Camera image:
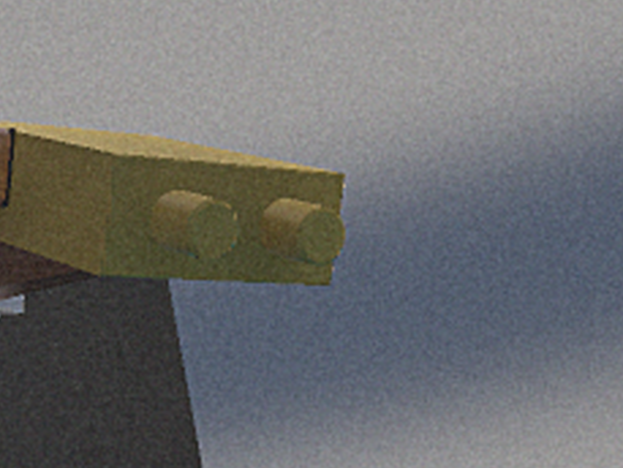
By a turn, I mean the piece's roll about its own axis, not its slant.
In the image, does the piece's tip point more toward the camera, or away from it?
toward
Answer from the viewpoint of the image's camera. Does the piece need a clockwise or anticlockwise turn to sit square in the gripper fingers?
clockwise
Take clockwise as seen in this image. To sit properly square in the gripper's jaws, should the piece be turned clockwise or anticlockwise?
clockwise
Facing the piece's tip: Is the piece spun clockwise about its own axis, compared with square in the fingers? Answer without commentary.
no
